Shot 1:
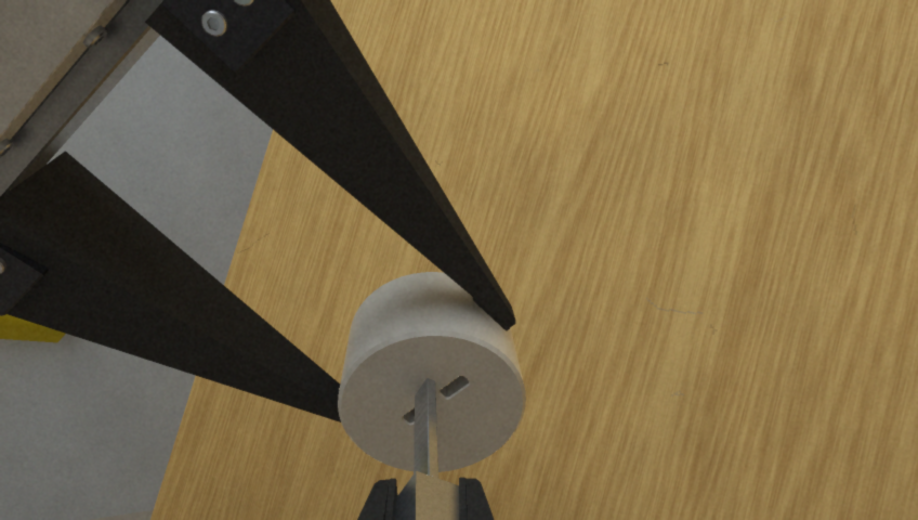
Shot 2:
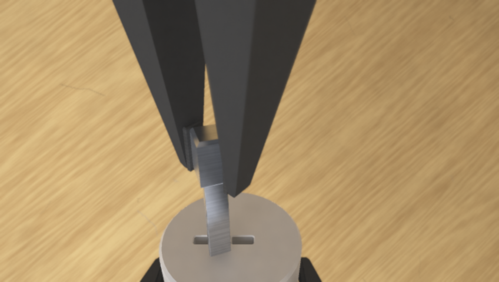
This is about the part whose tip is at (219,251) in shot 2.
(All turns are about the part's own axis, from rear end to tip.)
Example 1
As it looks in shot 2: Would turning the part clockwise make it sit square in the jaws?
No

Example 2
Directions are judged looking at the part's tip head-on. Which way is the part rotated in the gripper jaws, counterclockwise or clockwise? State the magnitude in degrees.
30° counterclockwise
